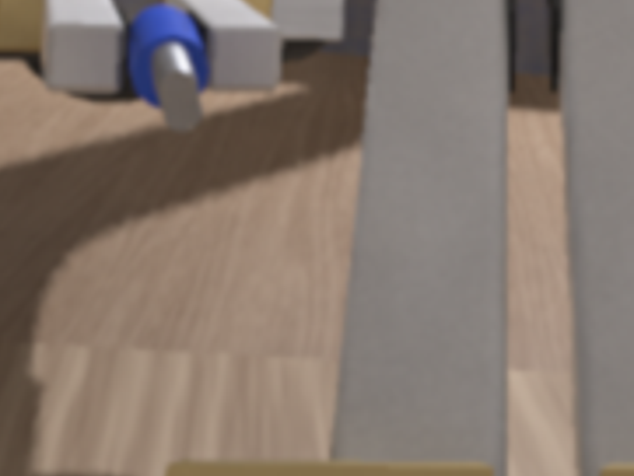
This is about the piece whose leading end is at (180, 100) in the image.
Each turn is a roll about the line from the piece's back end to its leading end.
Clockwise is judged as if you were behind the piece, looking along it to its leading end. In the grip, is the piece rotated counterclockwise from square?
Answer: no
